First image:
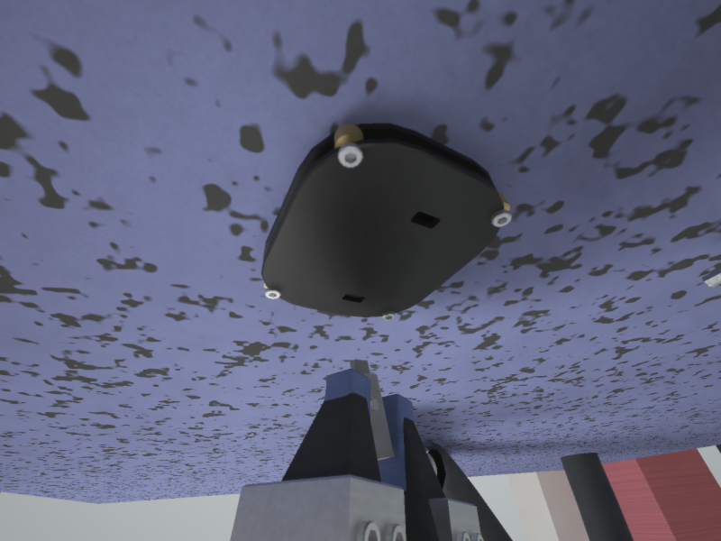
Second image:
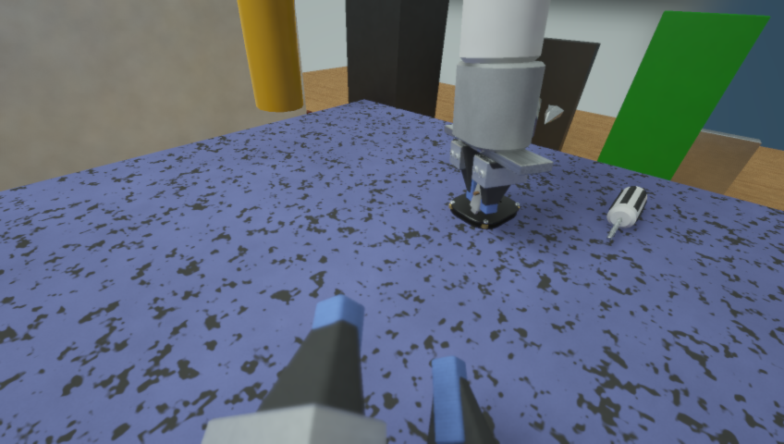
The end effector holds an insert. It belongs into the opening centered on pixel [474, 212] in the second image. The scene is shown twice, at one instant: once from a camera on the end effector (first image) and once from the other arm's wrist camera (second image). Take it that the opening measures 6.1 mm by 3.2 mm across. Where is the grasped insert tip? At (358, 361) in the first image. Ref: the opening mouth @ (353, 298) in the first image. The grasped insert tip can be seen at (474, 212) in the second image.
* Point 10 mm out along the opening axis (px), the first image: (356, 330)
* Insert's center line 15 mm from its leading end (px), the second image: (479, 196)
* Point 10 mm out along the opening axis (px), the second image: (477, 202)
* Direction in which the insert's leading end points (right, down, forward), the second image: [-0.12, 0.75, 0.65]
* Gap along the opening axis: 11 mm
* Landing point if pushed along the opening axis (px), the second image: (471, 223)
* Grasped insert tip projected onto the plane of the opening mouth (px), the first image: (356, 327)
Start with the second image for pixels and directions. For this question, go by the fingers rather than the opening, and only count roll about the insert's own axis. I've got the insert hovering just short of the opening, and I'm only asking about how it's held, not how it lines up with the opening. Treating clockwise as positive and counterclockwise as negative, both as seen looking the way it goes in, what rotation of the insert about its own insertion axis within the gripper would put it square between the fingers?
16°
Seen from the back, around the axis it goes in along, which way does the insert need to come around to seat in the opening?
Counterclockwise
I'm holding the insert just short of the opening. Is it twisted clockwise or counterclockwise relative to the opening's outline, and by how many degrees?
Clockwise, 9 degrees.
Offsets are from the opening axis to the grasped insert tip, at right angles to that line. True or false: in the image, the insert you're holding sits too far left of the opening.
True
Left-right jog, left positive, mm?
-1 mm
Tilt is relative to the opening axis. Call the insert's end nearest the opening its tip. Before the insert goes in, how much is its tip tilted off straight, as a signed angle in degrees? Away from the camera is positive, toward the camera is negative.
+4°
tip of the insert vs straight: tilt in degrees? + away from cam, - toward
+4°
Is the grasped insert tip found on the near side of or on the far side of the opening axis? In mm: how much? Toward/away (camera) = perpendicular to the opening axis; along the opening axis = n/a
Near side, 18 mm
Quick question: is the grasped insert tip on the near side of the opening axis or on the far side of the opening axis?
Near side
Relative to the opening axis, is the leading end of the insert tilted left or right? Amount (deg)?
Left, 6 degrees
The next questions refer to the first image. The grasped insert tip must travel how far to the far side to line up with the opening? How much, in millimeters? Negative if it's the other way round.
-18
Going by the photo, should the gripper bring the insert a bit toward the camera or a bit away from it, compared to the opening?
A bit toward the camera, 18 mm.
